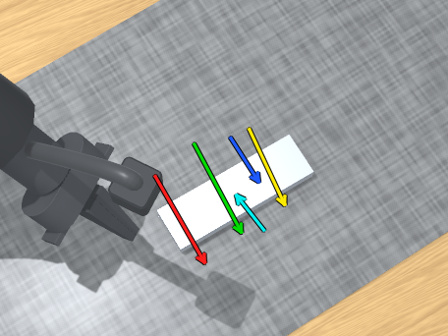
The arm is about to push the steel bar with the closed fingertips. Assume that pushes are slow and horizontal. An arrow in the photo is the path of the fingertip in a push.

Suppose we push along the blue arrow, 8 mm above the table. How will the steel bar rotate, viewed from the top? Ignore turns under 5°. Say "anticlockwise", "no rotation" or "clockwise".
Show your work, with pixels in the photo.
The push goes from (230, 137) to (258, 181).
In the photo, it goes mostly down.
The center of mass is at (235, 193).
The push's line passes right of the center of mass.
Pushing down, right of the center of mass, turns it clockwise.
Answer: clockwise
